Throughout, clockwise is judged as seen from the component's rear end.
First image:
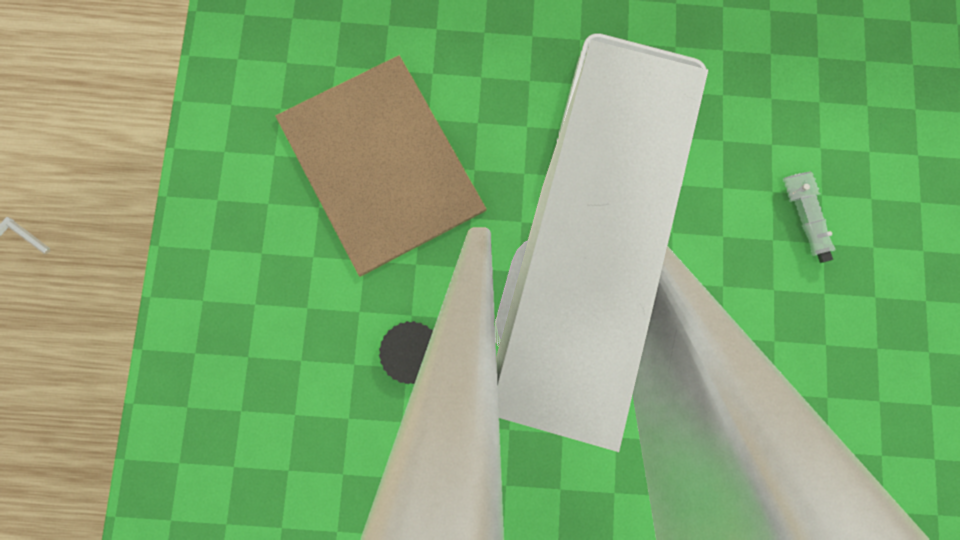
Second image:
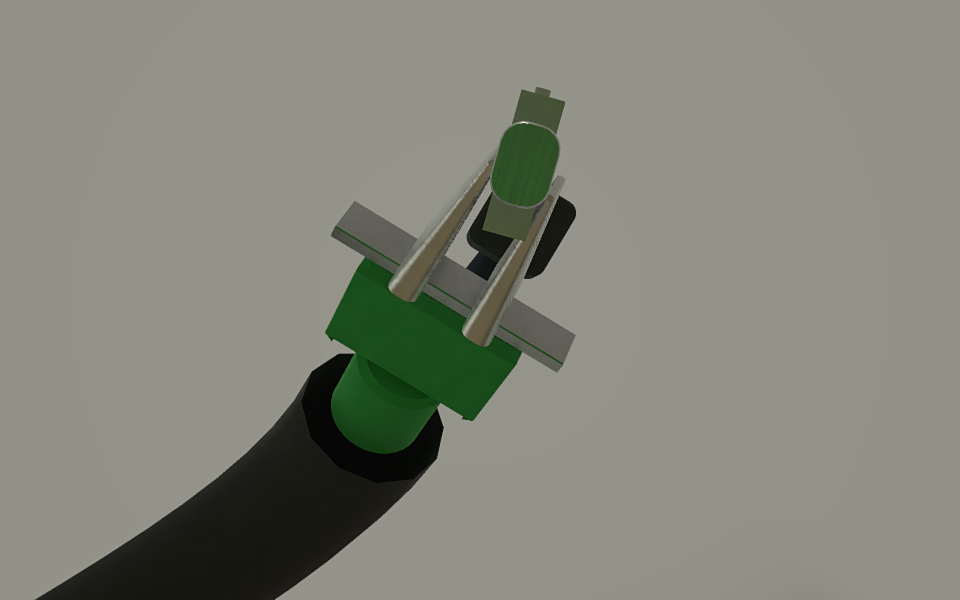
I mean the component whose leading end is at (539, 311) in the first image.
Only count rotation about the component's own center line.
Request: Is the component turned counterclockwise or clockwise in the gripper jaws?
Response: Clockwise
